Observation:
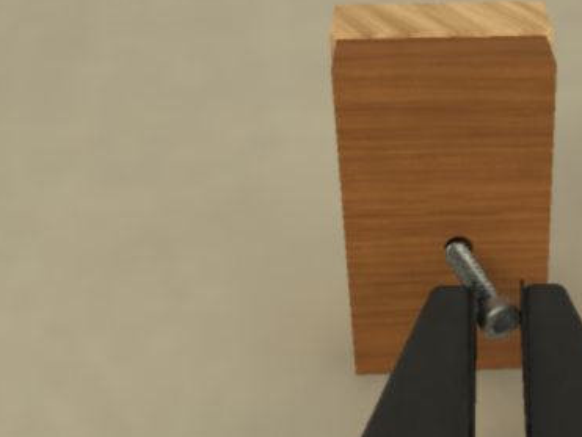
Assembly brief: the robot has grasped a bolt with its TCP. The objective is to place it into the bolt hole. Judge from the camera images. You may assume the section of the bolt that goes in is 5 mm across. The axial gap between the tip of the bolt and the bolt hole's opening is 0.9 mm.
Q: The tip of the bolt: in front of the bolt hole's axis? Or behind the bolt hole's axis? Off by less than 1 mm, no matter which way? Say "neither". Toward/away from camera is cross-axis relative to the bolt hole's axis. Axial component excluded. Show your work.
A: Tip at (455, 252), bolt hole at (458, 248)
Gap along the axis ≈ 0.9 mm
Pushed straight in, it lands at (455, 249)
Its miss has a component of 0.9 px away from the viewer
Scale that way ≈ 4.22 px/mm
Offset = 0.9 / 4.22 = 0.2 mm
Answer: neither
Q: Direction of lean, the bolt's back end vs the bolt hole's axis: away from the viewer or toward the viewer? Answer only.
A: away
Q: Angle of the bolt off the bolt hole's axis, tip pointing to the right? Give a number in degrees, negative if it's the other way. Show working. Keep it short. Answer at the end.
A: Tip at (455, 252)
20 mm back along its center line: (493, 310)
If it were straight, that would be at (460, 309)
The difference has a component of 33.6 px to the right
At about 5.43 px/mm, that's 33.6 / 5.43 = 6.2 mm
Its back end leans asin(6.2 / 20) = 18° that way, so its tip points to the left
Answer: -18
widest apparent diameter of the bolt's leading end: 24 px
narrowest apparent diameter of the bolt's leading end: 18 px
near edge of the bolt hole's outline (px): (457, 236)
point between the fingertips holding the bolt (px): (498, 302)
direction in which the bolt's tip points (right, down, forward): [-0.38, -0.52, 0.76]
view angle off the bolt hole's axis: 32°
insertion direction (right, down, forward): [-0.07, -0.51, 0.86]
